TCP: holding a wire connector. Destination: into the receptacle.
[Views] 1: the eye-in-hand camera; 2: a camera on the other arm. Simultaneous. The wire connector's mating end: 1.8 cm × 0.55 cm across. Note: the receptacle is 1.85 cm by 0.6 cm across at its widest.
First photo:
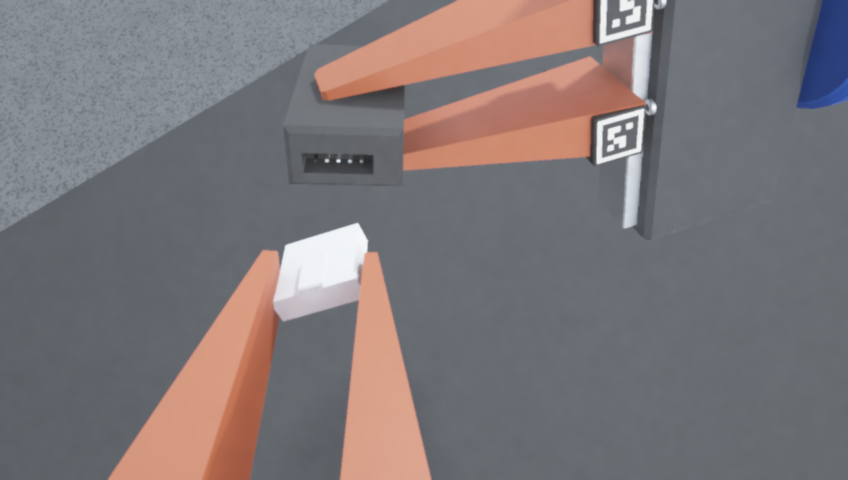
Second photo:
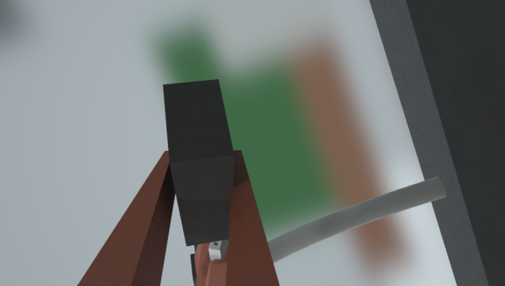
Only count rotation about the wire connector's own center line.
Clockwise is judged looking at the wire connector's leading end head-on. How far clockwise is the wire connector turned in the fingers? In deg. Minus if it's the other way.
22.1
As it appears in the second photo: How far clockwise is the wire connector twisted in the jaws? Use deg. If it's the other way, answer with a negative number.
22.1
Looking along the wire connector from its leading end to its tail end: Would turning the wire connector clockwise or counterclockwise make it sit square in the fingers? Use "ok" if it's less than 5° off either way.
Counterclockwise
